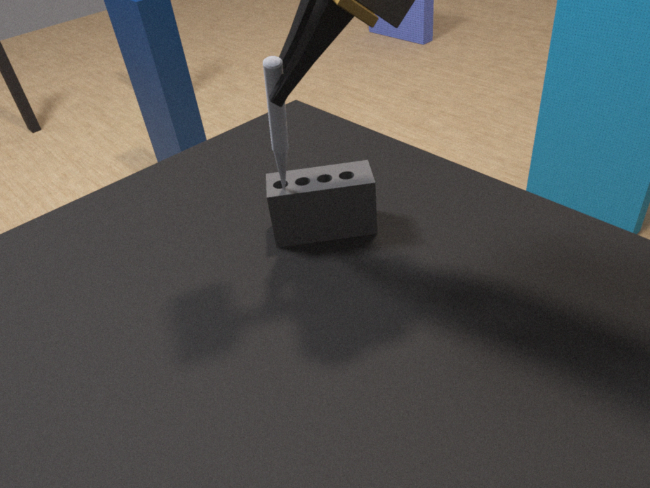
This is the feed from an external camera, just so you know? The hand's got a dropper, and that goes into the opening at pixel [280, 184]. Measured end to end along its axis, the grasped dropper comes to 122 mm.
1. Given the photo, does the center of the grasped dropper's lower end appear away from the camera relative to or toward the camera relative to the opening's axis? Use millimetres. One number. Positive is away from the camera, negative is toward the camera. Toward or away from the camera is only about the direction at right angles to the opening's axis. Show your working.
Tip at [283, 187], opening at [280, 184]
Gap along the axis ≈ 0.5 mm
Pushed straight in, it lands at [284, 188]
Its miss has a component of 4.1 px toward the camera
Scale that way ≈ 0.66 px/mm
Offset = 4.1 / 0.66 = 6.2 mm
=> -6.2

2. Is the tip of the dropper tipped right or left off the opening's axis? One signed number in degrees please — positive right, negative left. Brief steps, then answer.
Tip at [283, 187]
50 mm back along its center line: [279, 143]
If it were straight, that would be at [274, 131]
The difference has a component of 3.3 px right
At about 1.35 px/mm, that's 3.3 / 1.35 = 2.4 mm
Its top leans asin(2.4 / 50) = 3° that way, so its tip points left
=> -3

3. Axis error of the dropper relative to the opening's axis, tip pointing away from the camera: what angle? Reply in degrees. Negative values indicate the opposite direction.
+18
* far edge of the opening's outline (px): [279, 180]
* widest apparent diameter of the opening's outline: 16 px
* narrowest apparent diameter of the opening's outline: 8 px
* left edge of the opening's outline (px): [272, 185]
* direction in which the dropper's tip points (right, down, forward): [-0.01, 0.55, 0.84]
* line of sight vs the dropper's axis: 40°
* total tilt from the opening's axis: 19°
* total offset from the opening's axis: 6.6 mm
